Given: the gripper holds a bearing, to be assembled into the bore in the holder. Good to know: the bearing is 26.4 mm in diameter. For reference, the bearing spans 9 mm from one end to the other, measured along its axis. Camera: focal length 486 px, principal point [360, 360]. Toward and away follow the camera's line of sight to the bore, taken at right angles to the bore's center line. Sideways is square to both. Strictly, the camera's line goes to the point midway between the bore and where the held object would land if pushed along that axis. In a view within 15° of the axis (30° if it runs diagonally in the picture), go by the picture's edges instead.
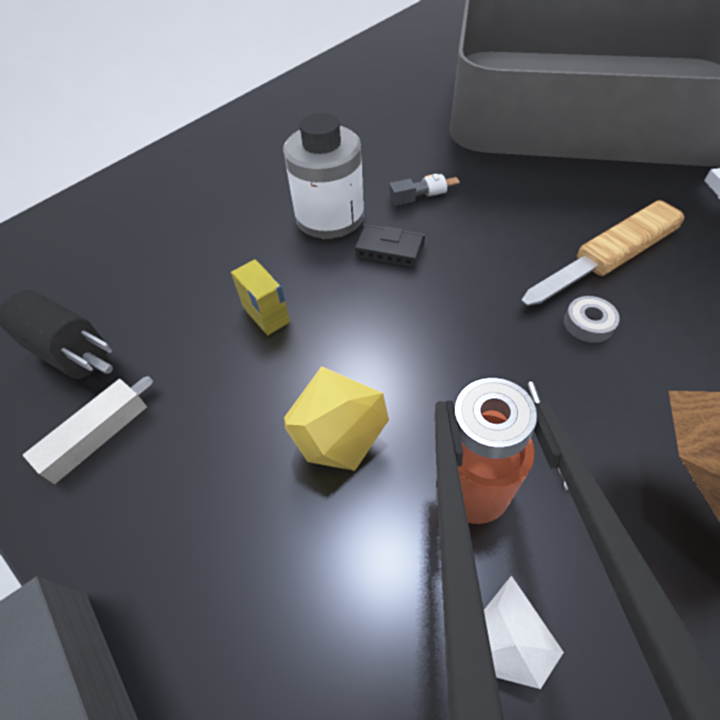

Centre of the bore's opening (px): [489, 445]
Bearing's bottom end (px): [492, 423]
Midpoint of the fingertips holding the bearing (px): [489, 407]
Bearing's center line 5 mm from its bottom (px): [494, 416]
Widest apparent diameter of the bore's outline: 73 px
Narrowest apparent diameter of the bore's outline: 62 px
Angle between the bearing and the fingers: 63.4°
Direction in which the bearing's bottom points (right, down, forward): [0.12, 0.57, 0.81]
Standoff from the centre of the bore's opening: 20.3 mm
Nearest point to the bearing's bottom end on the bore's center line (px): [499, 420]
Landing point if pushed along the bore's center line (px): [483, 448]
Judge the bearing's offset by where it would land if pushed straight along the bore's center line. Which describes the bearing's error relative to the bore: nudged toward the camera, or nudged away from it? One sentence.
It's nudged toward the camera.
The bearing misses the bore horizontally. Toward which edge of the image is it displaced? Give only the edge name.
left
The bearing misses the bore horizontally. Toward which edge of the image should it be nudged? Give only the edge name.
right
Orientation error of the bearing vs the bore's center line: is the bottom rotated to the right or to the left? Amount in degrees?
Right, 4.1°
